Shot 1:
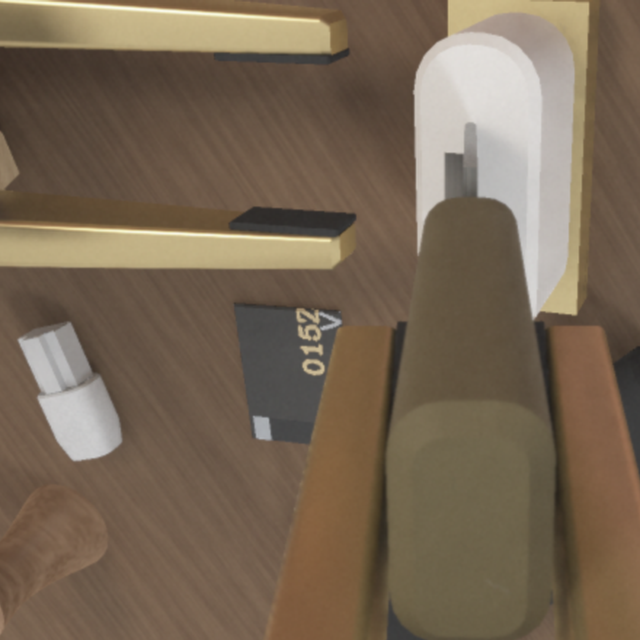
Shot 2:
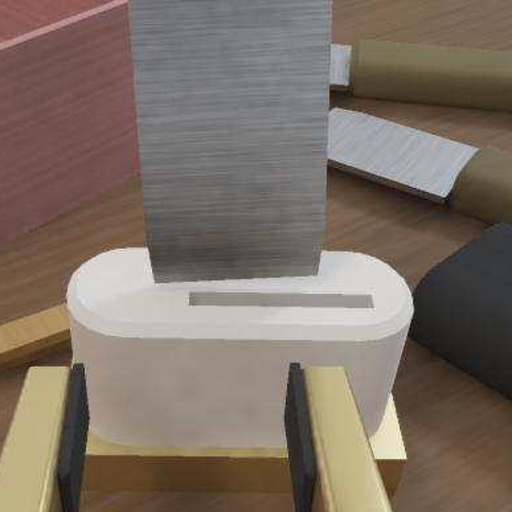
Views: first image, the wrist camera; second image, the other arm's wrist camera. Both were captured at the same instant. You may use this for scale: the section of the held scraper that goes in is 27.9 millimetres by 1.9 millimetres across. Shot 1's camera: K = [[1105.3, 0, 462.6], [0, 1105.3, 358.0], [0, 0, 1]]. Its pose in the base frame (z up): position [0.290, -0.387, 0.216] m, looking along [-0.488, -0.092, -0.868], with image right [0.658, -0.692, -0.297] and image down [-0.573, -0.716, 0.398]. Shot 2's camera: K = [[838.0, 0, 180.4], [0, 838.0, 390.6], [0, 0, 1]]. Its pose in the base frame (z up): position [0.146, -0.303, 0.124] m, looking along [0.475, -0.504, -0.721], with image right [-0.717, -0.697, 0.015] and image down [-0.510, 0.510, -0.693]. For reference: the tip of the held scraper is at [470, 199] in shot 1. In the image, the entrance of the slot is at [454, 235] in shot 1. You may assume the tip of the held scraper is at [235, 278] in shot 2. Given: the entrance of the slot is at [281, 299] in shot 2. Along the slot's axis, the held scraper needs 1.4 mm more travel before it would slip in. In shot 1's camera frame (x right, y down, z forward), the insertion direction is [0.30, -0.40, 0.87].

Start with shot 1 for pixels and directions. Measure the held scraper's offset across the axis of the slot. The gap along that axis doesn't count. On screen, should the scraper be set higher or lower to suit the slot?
lower
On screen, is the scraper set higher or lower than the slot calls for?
higher
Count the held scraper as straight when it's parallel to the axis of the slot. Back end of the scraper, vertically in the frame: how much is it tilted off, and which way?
4°, up
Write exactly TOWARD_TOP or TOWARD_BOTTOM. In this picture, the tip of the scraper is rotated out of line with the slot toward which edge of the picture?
TOWARD_BOTTOM
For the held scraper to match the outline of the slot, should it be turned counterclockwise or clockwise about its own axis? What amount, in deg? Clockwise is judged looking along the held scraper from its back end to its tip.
Clockwise, 1°
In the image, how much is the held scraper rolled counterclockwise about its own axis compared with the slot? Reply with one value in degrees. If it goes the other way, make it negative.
1
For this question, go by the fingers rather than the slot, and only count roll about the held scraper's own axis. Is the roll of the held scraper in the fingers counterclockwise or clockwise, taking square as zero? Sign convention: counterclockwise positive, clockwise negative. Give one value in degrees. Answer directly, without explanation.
0
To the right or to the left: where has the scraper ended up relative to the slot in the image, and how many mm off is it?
To the right, 3.4 mm
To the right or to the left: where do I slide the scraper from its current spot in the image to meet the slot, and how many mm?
To the left, 3.4 mm
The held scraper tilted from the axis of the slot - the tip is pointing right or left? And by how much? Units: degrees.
Left, 17°
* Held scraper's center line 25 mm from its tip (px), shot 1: [470, 235]
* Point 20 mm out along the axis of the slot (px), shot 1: [416, 272]
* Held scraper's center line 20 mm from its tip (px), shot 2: [233, 153]
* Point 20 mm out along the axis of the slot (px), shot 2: [295, 191]
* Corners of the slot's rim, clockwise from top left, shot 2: [188, 291], [371, 294], [374, 308], [188, 305]
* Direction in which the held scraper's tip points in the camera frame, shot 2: [0.05, 0.87, 0.49]
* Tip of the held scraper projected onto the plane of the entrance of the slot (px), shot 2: [235, 285]
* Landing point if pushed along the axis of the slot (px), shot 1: [472, 197]
